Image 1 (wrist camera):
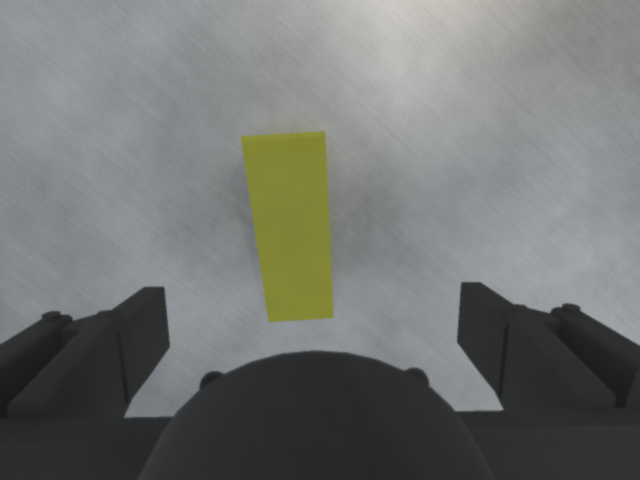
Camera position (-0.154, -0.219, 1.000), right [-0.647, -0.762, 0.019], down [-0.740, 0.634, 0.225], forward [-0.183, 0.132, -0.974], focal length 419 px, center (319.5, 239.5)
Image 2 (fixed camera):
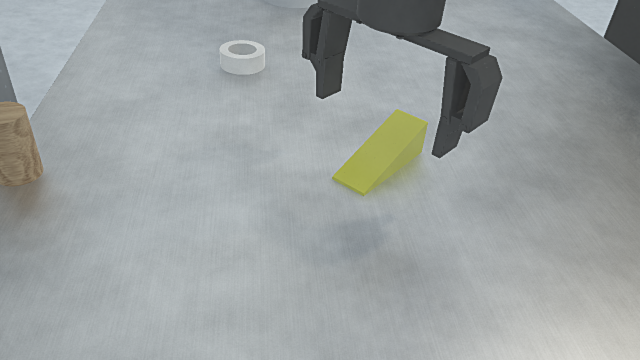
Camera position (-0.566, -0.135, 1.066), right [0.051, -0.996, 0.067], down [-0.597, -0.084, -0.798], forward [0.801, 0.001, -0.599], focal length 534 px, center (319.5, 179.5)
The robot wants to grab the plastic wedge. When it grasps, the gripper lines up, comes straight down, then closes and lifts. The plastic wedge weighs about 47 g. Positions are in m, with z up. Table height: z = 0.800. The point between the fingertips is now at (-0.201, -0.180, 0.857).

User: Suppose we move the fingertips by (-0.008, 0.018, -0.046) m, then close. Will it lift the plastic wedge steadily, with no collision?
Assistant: No.

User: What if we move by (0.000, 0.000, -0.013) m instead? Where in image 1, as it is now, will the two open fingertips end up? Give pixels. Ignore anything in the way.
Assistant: (178, 303) and (447, 299)

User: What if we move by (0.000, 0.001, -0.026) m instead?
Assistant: (185, 294) and (435, 291)

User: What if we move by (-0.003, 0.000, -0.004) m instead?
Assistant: (176, 319) and (460, 314)

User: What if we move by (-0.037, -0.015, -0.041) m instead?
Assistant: (275, 318) and (500, 314)

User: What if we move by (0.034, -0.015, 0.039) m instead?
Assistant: (62, 248) and (481, 243)
